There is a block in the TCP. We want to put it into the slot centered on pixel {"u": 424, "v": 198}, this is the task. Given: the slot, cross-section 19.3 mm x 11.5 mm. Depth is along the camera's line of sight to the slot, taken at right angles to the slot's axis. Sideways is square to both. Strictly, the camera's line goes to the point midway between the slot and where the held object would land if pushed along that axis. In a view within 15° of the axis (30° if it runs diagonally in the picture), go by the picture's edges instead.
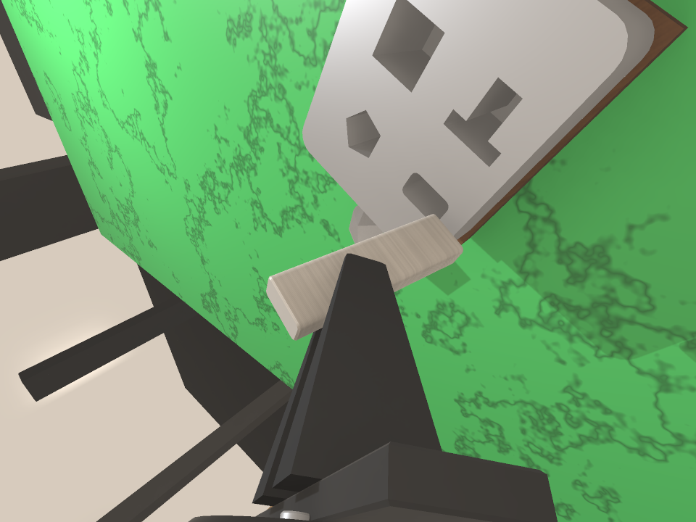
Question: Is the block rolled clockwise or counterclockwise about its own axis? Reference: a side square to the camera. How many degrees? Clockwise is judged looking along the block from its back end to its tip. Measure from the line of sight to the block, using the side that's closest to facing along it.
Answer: 21.1 deg counterclockwise
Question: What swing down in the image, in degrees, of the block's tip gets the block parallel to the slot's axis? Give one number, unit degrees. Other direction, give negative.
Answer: -8.2
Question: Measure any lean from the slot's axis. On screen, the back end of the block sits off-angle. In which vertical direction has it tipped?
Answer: Up
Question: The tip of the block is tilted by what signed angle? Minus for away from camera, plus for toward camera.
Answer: +8.0°
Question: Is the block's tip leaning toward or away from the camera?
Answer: It's leaning toward the camera.
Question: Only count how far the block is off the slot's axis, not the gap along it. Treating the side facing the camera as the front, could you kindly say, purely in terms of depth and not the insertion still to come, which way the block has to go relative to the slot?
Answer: Toward the back
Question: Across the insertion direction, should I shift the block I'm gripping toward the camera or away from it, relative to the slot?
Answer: I should shift it away from the camera.
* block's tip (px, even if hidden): [443, 238]
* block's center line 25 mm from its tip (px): [391, 261]
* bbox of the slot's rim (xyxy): [402, 172, 448, 223]
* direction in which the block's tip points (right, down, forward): [0.81, -0.33, 0.49]
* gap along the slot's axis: 0.7 cm
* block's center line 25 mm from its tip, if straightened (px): [402, 267]
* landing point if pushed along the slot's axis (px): [452, 231]
